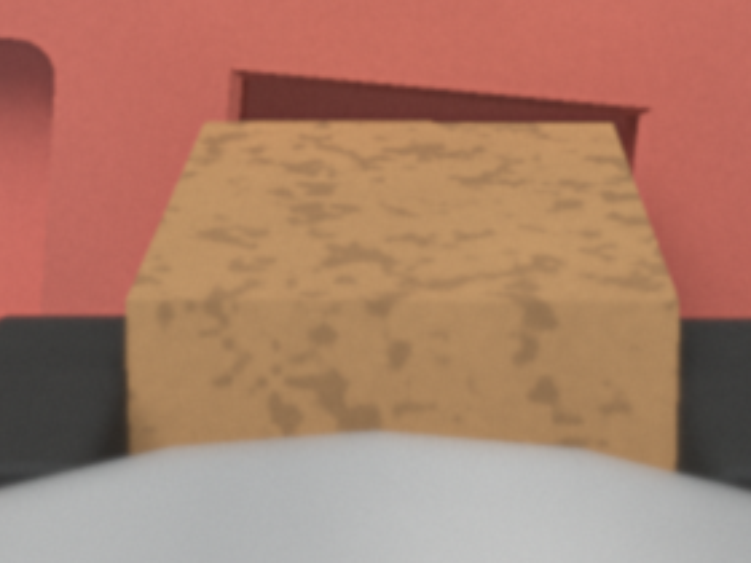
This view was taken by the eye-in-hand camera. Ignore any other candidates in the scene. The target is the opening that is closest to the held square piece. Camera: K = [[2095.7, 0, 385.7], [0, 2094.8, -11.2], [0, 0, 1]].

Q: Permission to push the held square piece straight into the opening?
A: Not yet. Turn the held square piece 5.4 deg clockwise, as seen from its back end. Shift the held square piece 1 mm right. Then push it straight in.
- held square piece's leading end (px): (408, 317)
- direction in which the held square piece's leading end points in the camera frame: [0.02, -0.17, 0.98]
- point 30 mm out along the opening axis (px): (421, 423)
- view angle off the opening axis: 18.2 deg
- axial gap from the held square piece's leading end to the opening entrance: 8 mm
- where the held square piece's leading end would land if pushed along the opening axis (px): (408, 288)
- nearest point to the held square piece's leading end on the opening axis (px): (422, 320)
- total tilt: 0.0 deg
